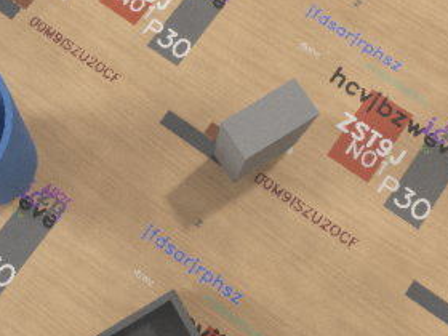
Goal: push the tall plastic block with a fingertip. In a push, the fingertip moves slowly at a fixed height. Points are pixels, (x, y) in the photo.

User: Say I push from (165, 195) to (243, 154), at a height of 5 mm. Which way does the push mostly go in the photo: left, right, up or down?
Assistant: right

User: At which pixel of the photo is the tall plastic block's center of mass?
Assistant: (261, 135)

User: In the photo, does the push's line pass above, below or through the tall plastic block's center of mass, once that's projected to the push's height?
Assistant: Through it

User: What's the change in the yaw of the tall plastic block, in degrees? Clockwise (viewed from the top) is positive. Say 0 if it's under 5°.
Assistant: 0
